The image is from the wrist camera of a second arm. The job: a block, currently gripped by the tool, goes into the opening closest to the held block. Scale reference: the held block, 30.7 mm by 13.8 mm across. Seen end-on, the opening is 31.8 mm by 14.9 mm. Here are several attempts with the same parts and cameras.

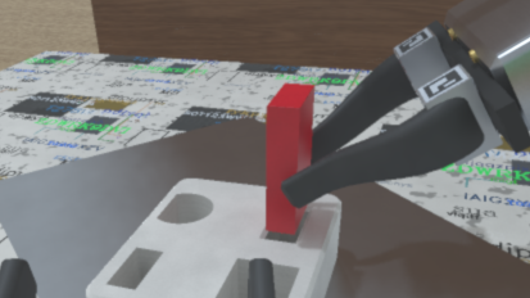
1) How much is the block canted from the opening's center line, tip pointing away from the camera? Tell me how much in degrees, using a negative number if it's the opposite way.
0

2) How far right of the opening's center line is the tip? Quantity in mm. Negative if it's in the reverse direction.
0.1

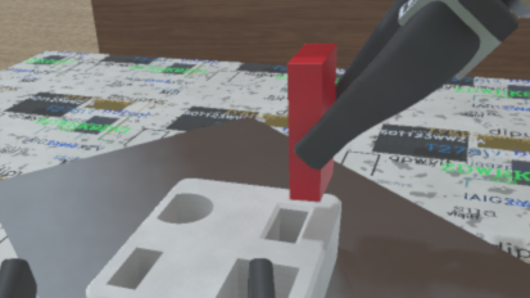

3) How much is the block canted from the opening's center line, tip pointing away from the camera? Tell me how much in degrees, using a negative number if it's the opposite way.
-1

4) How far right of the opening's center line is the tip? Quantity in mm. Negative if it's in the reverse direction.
10.8
